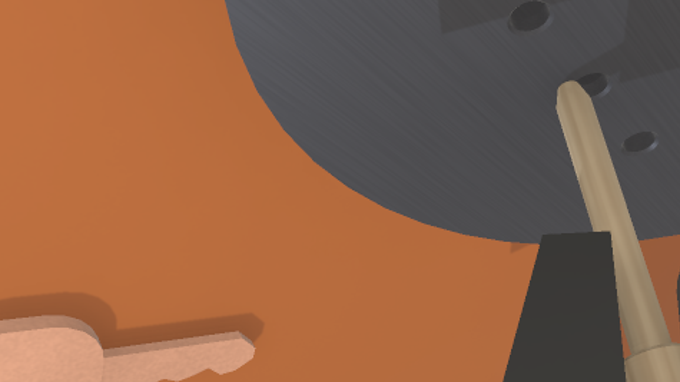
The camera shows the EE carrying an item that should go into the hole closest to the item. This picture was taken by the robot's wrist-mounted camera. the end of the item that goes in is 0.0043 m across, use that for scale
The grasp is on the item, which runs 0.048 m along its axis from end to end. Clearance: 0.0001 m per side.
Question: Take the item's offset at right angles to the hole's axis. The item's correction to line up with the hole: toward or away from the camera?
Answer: Away
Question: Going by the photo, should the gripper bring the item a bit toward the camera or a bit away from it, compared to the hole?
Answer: A bit away from the camera, 1.7 mm.
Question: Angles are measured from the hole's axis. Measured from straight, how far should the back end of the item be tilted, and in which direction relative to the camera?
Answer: 2°, toward the camera
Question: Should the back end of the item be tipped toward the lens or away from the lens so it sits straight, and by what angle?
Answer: Toward the lens, 2°
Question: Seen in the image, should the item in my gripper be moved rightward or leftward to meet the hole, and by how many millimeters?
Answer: Rightward, 2.6 mm
